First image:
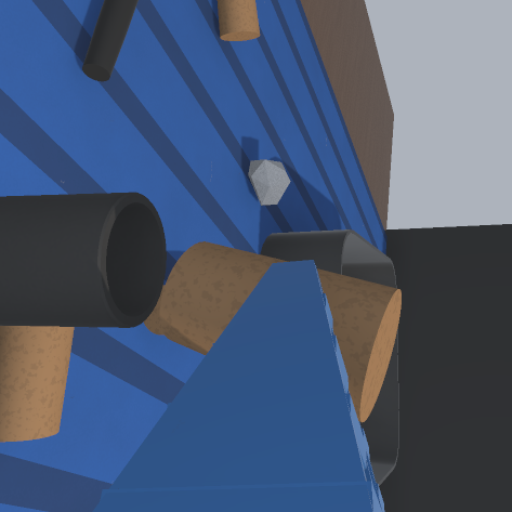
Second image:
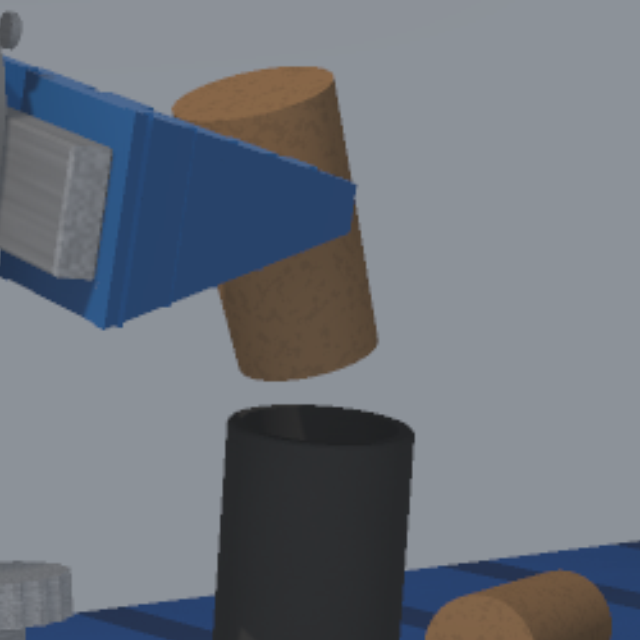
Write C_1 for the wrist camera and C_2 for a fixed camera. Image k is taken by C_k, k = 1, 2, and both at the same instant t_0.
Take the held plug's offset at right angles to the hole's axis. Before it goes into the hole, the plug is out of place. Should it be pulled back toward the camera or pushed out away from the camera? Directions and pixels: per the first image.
Pulled back

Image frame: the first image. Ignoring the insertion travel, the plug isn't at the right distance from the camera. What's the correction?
Bring it closer to the camera.

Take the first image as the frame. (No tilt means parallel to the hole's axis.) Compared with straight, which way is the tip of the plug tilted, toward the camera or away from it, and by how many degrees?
Away from the camera, 8°

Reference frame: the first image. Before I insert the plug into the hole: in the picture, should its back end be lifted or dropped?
Lifted

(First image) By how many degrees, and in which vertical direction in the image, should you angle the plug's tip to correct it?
15° down

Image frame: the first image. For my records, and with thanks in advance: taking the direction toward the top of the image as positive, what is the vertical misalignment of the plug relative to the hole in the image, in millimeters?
-6.4 mm

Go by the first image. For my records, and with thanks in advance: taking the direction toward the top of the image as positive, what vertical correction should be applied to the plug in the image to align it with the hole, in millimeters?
+6.4 mm

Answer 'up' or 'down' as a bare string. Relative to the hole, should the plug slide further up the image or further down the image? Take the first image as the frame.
up
